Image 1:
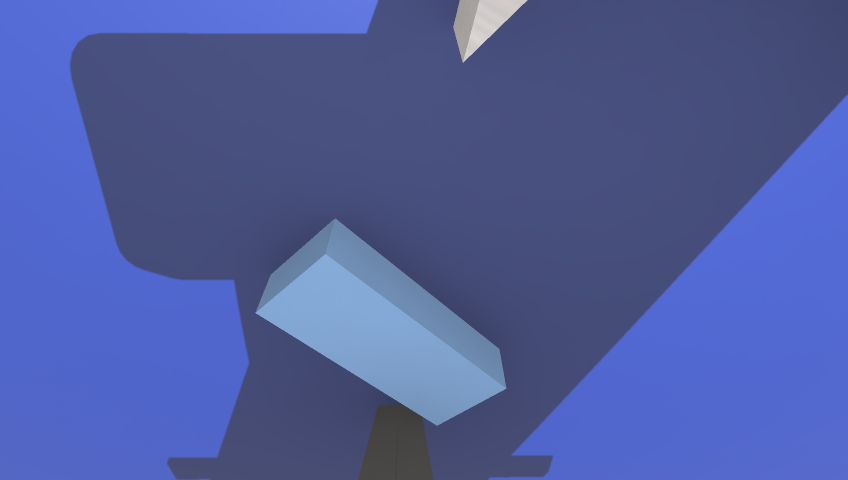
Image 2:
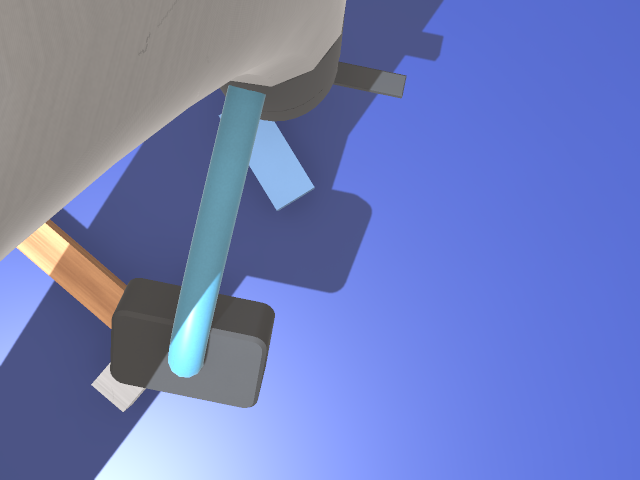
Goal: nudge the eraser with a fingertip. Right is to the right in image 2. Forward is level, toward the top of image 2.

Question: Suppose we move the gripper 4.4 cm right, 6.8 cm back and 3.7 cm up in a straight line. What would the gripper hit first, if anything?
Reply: Nothing
